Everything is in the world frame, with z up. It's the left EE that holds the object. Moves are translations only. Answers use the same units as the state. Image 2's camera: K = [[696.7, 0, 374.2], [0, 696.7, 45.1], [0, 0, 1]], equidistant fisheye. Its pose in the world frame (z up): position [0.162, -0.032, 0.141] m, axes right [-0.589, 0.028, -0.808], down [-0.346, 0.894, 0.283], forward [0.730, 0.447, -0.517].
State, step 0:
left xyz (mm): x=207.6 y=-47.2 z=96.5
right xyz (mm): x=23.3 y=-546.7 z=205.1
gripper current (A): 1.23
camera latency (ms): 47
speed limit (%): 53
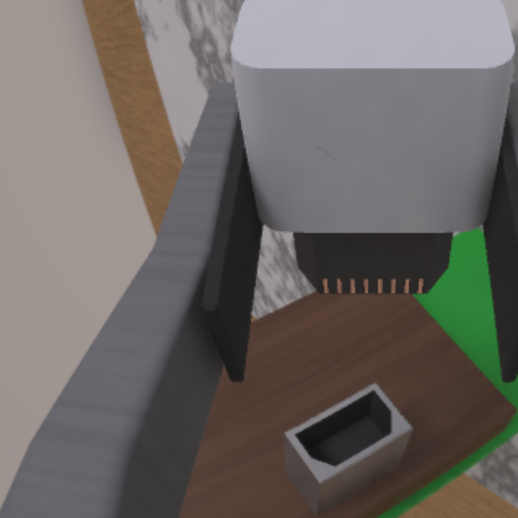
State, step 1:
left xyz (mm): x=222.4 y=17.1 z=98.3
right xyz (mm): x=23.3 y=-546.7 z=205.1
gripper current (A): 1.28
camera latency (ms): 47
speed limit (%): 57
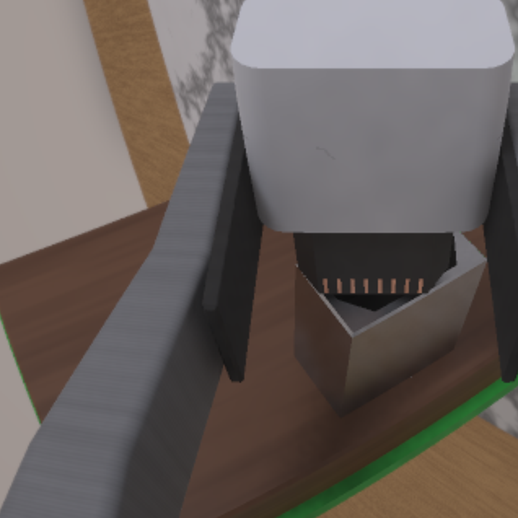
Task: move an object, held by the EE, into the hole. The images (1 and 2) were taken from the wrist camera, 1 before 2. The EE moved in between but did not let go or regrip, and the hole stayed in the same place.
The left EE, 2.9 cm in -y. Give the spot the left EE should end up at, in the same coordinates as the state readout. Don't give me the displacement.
x=222.4 y=-11.9 z=98.3

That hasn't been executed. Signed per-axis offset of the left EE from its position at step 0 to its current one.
x=14.8 y=64.3 z=1.8

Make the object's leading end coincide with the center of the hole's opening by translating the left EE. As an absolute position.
x=223.1 y=19.8 z=94.2

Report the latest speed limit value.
57%
